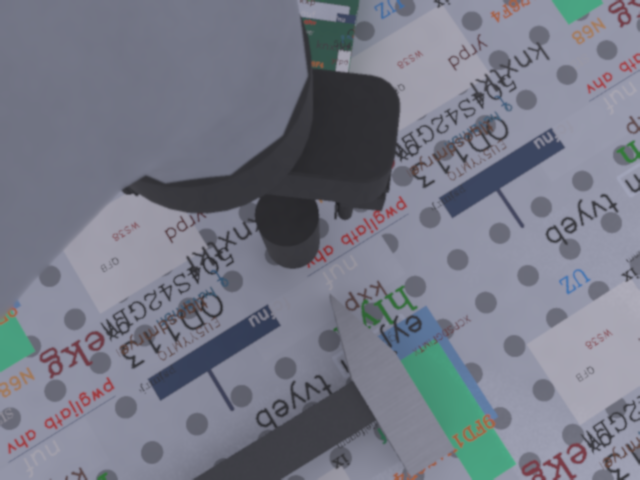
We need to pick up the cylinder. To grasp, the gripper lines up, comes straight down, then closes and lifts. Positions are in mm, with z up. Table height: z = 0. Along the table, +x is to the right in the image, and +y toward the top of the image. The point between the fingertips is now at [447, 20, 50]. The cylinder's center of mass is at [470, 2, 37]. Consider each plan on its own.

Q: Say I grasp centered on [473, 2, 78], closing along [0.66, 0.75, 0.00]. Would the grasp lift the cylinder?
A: No

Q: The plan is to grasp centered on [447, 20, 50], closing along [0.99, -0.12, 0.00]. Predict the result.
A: A finger catches its edge, and pushes it aside.

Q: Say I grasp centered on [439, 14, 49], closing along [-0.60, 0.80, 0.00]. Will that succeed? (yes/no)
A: no

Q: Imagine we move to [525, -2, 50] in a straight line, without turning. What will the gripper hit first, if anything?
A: The cylinder

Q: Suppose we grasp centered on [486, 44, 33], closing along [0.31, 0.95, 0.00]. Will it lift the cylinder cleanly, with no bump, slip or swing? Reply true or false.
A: false

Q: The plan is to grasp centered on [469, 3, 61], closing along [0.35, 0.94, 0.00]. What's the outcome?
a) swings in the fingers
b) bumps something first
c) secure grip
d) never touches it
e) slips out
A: c
